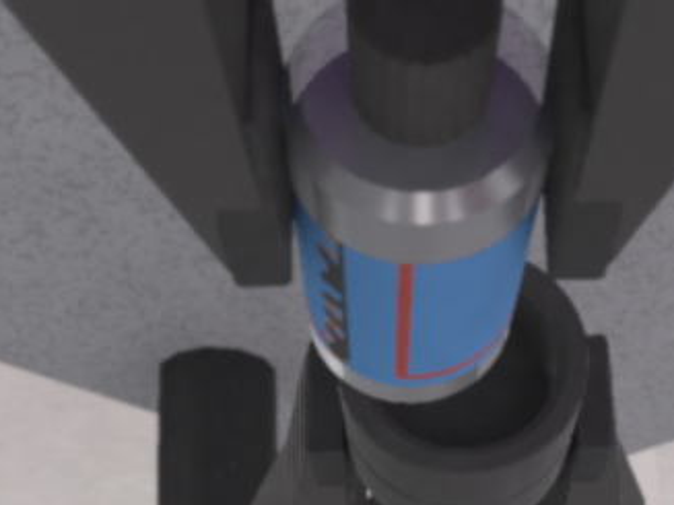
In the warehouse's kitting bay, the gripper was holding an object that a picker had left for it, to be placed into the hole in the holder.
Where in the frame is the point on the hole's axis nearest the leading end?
(465, 304)
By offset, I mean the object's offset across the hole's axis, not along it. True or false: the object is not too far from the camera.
True
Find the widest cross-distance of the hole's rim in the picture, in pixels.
191 px
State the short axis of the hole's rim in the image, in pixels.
173 px
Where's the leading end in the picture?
(408, 313)
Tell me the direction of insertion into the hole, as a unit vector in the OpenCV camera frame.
[0.04, 0.31, 0.95]
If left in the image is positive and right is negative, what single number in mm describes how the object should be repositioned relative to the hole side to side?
-7 mm
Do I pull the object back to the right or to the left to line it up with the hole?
right
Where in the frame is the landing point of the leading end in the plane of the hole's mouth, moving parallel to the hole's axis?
(410, 363)
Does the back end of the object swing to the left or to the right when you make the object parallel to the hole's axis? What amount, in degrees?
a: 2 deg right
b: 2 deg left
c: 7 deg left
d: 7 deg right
b
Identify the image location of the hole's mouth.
(462, 355)
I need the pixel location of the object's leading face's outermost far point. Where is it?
(410, 237)
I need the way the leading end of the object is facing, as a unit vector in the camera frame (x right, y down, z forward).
[0.01, 0.28, 0.96]
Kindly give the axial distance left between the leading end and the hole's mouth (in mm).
16 mm
